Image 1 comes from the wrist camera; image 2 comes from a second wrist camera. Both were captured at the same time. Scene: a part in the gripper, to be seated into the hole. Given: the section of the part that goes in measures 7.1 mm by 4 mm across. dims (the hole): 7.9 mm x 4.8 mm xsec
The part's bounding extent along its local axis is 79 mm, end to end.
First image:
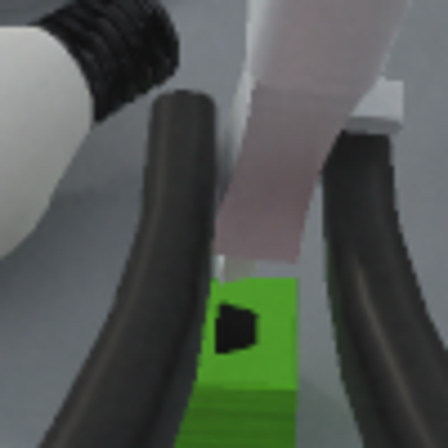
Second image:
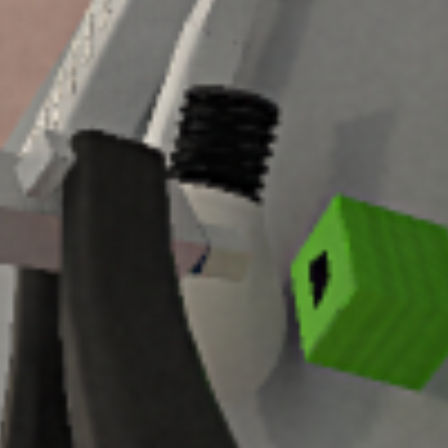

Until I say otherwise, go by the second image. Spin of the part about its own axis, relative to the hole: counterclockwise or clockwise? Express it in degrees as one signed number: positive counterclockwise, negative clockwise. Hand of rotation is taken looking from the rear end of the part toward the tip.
1.4

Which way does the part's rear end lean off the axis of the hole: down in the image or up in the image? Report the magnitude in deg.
4.0° down

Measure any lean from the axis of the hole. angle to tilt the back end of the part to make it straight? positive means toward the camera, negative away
-21.0°

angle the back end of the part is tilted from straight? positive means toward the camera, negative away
+21.0°
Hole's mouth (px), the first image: (236, 328)
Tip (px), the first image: (235, 256)
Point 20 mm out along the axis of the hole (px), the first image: (234, 195)
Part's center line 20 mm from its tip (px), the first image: (266, 165)
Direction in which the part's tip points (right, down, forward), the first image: [-0.17, 0.56, 0.81]
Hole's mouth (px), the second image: (319, 275)
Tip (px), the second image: (238, 252)
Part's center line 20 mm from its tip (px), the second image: (108, 227)
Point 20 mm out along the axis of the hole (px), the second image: (172, 233)
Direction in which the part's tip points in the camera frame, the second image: [0.82, 0.19, 0.54]
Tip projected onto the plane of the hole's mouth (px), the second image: (319, 275)
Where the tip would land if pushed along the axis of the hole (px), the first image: (237, 328)

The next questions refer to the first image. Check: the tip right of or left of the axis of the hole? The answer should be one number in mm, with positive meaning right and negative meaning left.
0
